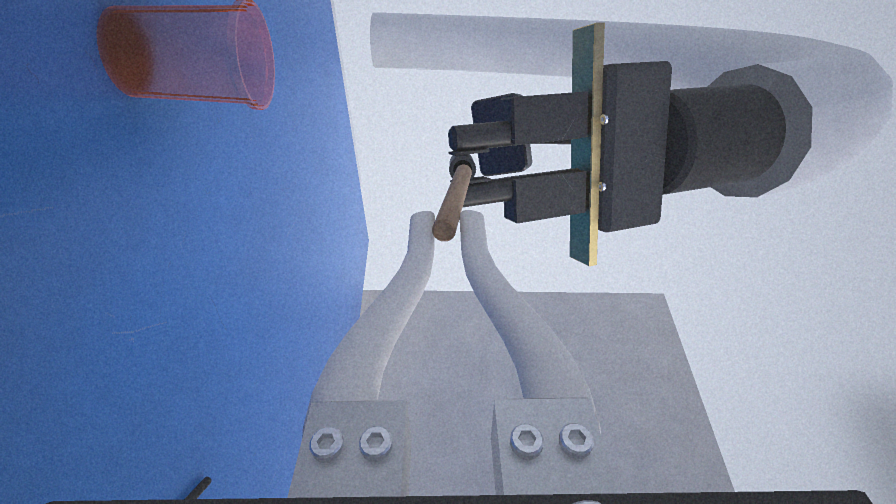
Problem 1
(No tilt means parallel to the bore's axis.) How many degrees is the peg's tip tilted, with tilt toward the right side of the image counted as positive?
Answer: 5.7°
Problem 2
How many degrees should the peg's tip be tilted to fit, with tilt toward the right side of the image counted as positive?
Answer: -5.7°
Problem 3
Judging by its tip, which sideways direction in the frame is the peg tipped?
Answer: Right
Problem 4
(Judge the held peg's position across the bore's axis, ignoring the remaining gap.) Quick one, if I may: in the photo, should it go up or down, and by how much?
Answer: Down, 1 mm
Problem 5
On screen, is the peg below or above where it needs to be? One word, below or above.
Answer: above
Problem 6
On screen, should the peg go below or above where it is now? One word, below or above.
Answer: below
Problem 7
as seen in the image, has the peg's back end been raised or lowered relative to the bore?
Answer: it's been lowered.
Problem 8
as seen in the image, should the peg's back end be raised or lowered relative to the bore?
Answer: it should be raised.
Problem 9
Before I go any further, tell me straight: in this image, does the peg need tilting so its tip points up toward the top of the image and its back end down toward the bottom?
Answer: No
